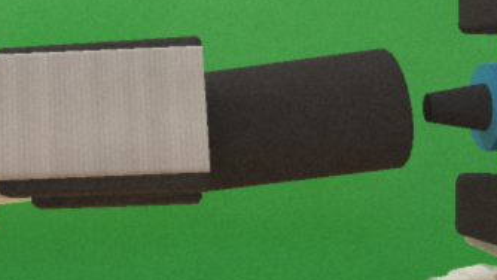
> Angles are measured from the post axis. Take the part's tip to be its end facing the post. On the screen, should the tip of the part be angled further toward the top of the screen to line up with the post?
No
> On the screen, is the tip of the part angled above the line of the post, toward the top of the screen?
Yes
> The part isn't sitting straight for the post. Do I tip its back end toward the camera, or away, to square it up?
Away
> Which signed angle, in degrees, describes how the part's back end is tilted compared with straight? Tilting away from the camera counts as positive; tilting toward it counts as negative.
-2.5°
